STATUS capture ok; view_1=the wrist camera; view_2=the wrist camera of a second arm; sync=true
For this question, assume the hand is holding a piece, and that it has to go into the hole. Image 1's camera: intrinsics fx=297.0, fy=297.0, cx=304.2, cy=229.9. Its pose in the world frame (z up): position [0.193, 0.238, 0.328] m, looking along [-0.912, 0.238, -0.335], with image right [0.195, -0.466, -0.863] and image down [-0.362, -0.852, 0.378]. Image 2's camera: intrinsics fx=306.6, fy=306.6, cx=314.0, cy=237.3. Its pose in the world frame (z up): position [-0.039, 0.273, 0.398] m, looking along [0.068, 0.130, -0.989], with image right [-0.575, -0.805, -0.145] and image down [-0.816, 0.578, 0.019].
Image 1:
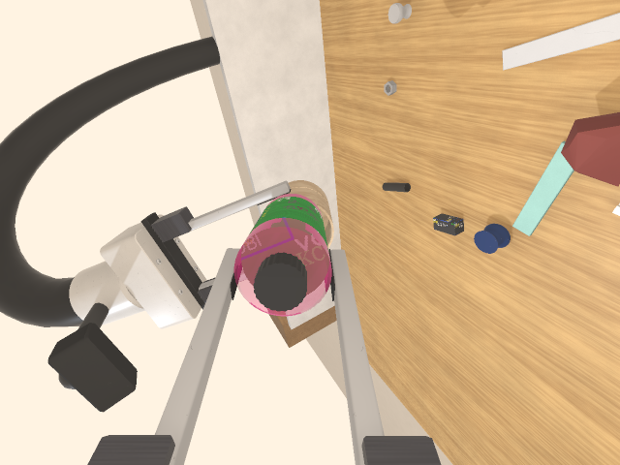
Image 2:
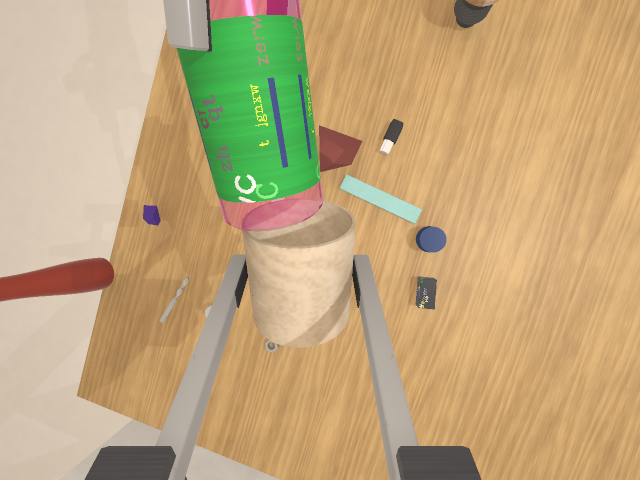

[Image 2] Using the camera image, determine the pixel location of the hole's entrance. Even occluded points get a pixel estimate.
(299, 219)
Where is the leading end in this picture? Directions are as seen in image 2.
(274, 211)
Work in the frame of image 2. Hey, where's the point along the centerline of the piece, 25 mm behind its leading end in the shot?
(264, 157)
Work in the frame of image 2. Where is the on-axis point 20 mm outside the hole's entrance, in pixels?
(297, 178)
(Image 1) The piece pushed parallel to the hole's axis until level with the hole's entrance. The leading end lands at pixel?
(292, 221)
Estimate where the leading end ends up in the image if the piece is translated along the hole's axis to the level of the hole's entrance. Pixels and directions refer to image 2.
(275, 220)
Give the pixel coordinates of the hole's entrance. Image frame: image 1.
(299, 233)
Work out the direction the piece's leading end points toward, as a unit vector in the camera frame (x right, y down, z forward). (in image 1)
[0.01, -0.29, 0.96]
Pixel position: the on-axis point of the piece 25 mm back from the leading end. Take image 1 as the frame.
(290, 233)
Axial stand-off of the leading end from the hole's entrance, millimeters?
5 mm
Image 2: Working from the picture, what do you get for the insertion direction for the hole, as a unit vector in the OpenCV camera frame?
[0.00, 0.87, 0.49]
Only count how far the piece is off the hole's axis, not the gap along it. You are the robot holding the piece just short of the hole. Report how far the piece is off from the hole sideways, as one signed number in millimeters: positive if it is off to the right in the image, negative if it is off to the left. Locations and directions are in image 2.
-11 mm
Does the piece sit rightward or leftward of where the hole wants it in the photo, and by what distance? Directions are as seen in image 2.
Leftward, 11 mm
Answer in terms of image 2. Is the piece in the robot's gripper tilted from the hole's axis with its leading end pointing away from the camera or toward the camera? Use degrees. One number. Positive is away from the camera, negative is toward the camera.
-3
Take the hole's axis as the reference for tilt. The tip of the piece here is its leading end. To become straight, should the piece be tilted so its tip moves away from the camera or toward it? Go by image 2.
It should be tilted so its tip moves away from the camera.
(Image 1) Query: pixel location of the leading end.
(292, 223)
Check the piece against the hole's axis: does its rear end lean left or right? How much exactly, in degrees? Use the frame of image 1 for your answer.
left, 1°
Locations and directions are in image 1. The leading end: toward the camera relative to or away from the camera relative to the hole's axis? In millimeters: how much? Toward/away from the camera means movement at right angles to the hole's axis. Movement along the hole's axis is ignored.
toward, 10 mm
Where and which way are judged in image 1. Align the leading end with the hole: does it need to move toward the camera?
no
